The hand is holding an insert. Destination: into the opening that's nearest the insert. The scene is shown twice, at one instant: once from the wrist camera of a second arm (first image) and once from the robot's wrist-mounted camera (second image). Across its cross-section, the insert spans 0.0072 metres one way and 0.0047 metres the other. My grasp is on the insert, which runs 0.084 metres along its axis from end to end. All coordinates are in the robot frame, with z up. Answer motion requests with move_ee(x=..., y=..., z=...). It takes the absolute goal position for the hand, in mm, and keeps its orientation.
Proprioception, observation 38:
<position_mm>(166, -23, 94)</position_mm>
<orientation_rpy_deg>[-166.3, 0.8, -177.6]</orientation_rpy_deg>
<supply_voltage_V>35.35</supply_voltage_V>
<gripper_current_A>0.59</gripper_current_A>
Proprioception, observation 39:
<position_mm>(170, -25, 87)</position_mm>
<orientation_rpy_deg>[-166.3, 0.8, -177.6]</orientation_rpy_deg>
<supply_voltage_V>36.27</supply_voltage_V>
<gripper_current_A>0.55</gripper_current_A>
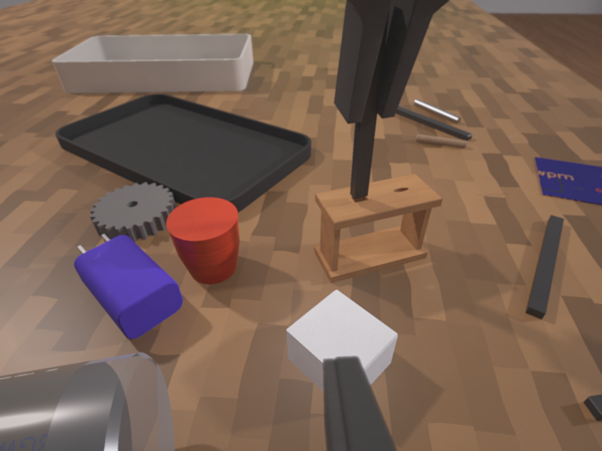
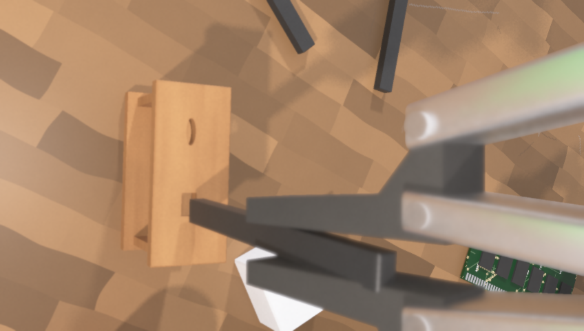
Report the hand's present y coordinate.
-25 mm
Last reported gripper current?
0.55 A
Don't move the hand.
move_ee(x=170, y=-25, z=87)
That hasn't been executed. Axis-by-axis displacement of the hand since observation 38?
(4, -2, -7)
